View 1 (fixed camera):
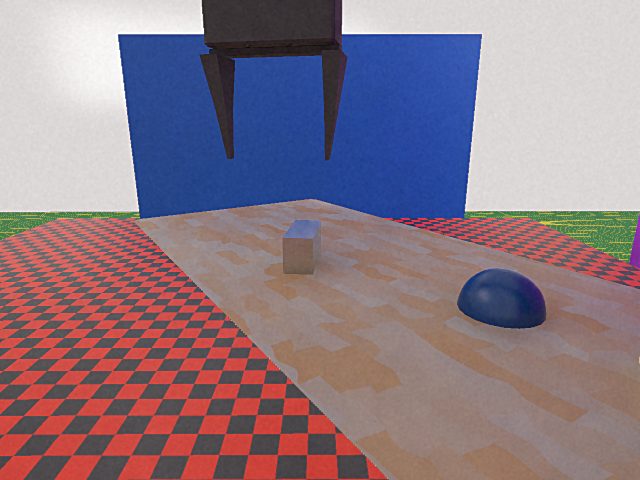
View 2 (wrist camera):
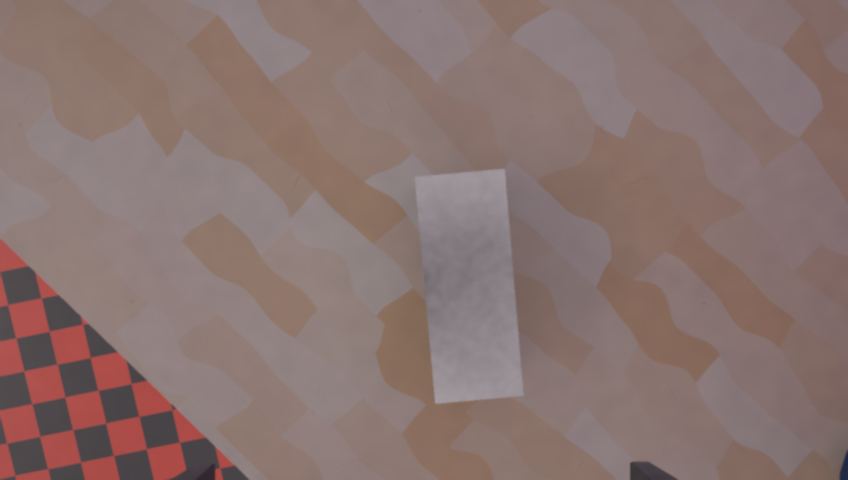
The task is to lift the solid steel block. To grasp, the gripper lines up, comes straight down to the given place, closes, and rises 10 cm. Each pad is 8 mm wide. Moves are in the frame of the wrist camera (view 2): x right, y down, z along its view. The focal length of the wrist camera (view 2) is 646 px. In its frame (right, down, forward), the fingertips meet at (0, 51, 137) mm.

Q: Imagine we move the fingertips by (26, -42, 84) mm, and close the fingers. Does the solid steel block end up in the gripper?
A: Yes.

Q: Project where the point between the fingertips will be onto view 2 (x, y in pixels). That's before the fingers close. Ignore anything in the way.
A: (500, 265)
